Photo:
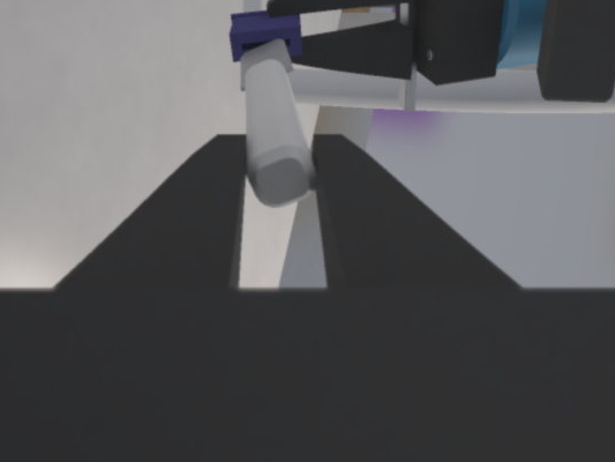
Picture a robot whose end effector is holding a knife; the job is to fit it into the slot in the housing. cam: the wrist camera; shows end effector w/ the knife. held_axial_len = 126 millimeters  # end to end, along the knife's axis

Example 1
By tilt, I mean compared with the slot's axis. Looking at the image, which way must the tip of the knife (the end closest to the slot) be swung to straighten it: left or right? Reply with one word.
right
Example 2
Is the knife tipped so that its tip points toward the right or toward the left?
Its tip points toward the left.
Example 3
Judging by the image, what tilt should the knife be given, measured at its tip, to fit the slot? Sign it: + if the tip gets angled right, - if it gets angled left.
2.8°
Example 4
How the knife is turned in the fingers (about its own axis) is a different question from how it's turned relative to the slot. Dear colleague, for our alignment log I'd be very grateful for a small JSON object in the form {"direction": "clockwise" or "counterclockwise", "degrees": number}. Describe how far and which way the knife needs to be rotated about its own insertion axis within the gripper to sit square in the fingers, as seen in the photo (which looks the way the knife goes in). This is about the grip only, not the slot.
{"direction": "clockwise", "degrees": 22.5}
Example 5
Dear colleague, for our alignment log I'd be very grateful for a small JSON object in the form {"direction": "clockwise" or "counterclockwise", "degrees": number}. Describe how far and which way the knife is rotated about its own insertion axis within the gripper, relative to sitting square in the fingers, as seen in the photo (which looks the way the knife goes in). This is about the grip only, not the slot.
{"direction": "counterclockwise", "degrees": 22.5}
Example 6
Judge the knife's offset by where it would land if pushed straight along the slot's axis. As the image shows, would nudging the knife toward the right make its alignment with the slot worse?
No
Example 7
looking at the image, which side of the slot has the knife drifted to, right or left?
left
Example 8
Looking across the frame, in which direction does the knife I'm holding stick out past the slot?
To the left.
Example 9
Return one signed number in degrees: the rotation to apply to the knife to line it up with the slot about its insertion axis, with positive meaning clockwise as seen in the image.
16.1
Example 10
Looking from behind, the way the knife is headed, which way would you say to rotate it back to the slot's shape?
Clockwise.
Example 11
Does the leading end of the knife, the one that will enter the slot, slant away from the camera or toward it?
away
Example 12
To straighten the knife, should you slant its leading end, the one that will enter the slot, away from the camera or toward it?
toward
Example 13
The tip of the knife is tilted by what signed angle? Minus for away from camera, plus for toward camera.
-2.8°
